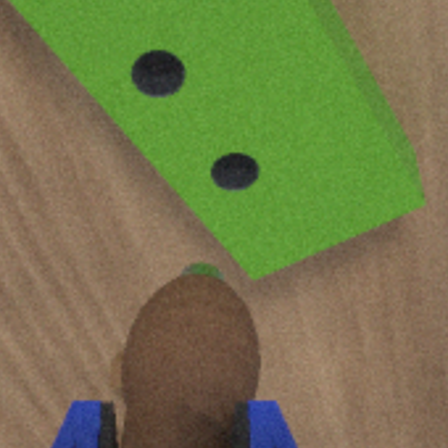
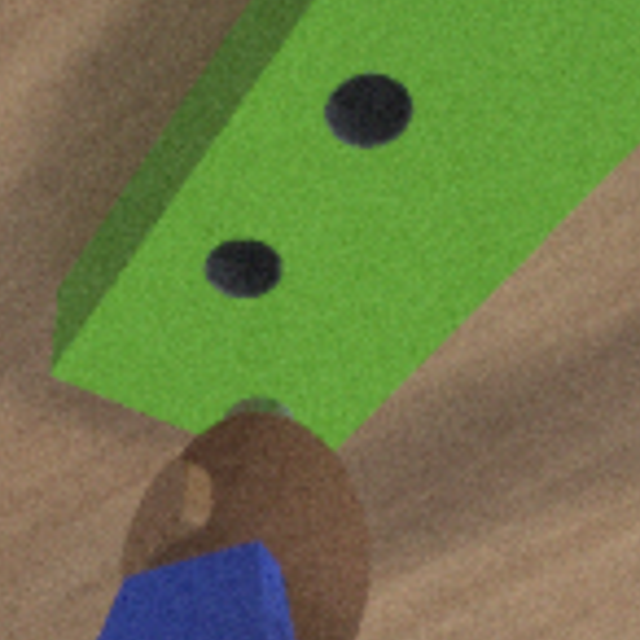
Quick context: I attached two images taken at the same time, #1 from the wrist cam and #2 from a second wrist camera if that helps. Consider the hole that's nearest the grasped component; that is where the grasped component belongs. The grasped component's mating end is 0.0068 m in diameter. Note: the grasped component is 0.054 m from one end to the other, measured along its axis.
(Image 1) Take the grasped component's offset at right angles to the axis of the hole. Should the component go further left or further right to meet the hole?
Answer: right

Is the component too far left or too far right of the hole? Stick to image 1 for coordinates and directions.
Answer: left

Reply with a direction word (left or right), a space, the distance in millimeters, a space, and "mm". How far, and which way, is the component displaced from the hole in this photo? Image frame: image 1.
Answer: left 5.8 mm

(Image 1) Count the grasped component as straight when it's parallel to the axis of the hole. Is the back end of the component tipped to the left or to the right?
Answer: left

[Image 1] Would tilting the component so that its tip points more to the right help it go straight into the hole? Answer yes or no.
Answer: no

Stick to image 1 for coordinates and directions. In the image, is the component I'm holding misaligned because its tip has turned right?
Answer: Yes

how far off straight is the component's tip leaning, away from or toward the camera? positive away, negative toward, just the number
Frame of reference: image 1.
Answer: +3°

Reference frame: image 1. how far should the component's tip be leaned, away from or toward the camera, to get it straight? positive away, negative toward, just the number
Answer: -3°

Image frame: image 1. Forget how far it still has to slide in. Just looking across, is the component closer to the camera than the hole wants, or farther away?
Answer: closer

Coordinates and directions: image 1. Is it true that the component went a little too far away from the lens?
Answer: No
